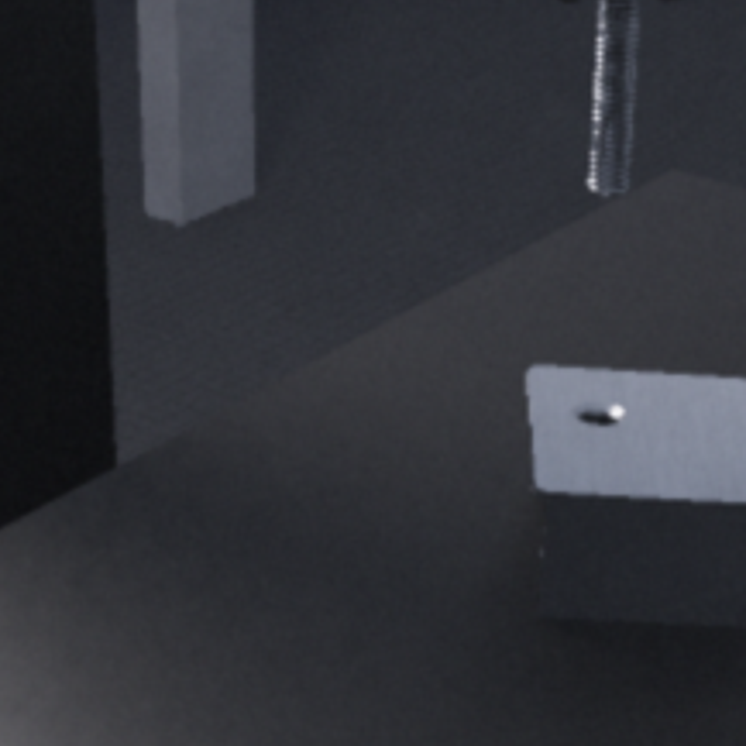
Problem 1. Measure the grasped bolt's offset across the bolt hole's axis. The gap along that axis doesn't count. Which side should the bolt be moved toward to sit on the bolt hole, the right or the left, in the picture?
right
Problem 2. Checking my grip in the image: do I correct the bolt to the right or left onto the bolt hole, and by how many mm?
Right, 3 mm
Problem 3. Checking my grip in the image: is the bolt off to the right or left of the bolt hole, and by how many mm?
Left, 3 mm
